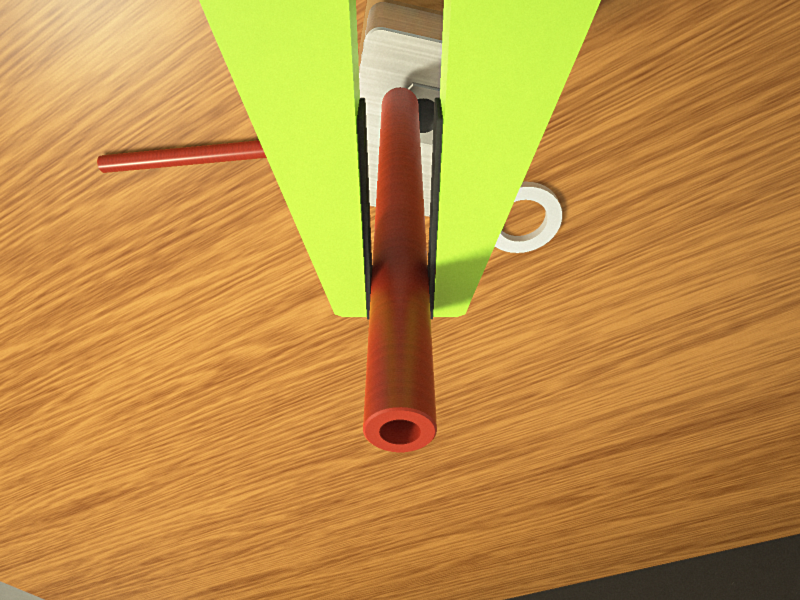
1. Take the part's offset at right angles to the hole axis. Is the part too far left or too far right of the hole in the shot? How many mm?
Left, 6.6 mm
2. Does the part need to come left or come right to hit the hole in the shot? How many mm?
Right, 6.6 mm
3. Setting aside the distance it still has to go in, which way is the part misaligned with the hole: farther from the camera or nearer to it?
Nearer
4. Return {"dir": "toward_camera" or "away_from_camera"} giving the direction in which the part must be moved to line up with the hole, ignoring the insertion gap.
{"dir": "away_from_camera"}
